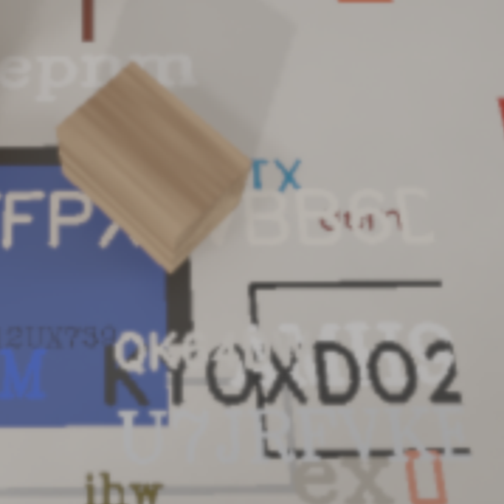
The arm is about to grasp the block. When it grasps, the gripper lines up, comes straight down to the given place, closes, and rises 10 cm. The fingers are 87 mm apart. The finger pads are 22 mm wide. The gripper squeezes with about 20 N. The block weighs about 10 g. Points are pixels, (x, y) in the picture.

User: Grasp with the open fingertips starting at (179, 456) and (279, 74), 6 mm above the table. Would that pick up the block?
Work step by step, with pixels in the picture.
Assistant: Way in: clear.
The fingers overlap it by 17 mm from their tips.
They meet a corner or a slope.
That's too steep for friction to hold.
Answer: No.
